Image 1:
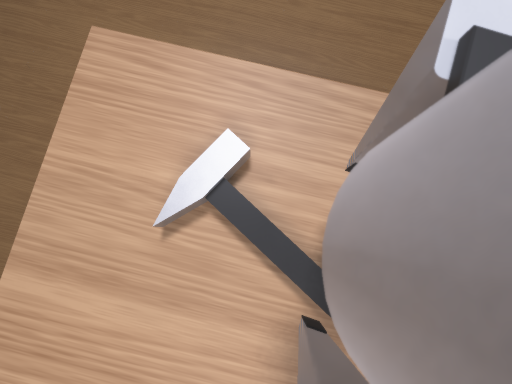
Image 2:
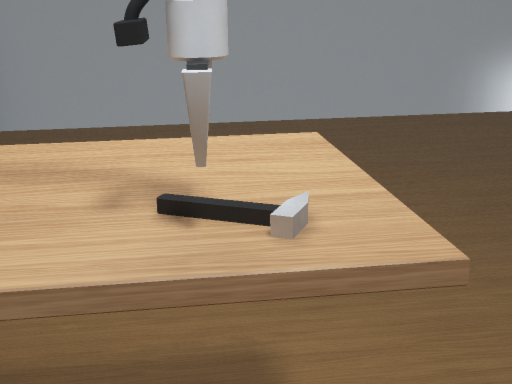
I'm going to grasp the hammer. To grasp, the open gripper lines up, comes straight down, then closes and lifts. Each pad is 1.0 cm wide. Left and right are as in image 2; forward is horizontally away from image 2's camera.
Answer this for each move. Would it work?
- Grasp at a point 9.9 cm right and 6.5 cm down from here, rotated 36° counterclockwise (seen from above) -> Yes
